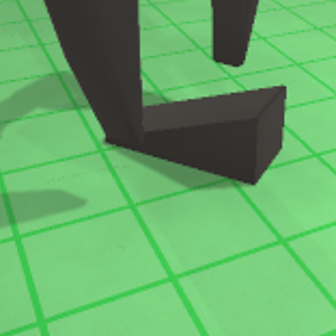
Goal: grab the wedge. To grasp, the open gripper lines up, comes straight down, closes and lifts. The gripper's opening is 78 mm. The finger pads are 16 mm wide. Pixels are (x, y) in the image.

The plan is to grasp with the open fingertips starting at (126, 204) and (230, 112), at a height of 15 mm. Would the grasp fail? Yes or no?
Yes
